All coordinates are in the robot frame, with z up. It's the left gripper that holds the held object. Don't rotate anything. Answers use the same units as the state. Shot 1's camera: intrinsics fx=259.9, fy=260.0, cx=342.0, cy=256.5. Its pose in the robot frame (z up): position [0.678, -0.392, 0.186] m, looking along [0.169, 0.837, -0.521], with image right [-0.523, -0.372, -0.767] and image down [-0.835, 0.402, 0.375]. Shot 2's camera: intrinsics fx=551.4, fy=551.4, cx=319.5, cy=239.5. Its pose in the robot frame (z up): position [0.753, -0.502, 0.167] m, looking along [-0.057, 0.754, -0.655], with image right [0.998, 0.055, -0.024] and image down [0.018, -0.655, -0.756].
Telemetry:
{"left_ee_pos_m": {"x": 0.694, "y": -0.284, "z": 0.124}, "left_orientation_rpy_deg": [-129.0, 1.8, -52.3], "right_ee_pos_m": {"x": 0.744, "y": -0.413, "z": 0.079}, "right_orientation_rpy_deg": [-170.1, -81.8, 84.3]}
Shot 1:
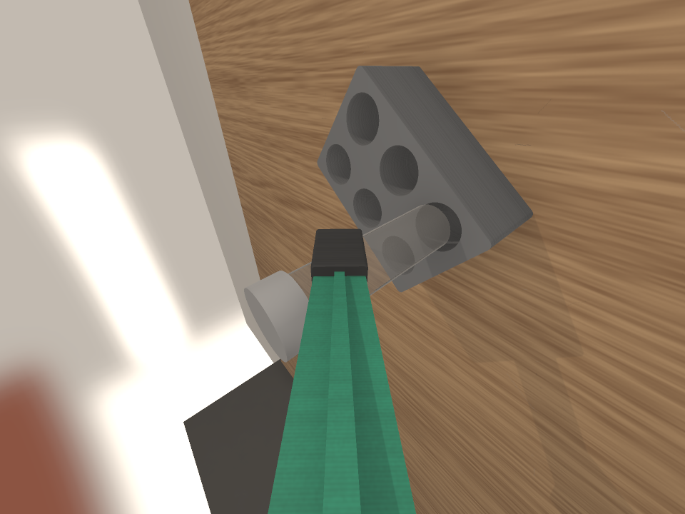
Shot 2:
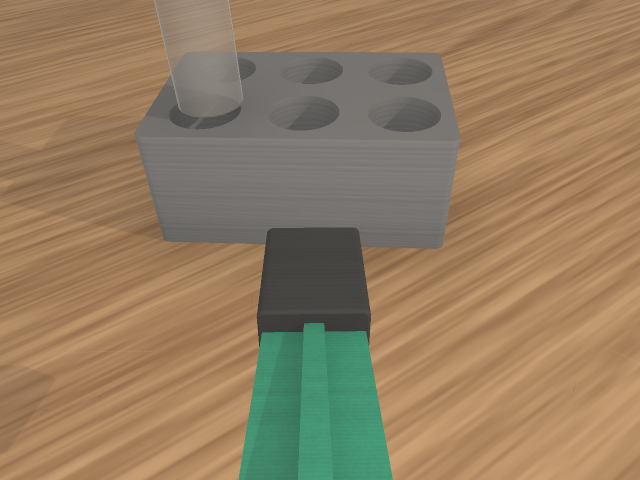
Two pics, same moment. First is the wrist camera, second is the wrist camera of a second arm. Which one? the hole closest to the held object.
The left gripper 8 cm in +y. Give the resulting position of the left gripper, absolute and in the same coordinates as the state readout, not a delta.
{"x": 0.694, "y": -0.204, "z": 0.124}

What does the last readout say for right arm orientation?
[-170.1, -81.8, 84.3]

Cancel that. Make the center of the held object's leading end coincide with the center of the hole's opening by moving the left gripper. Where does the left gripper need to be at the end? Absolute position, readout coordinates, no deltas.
{"x": 0.691, "y": -0.285, "z": 0.122}
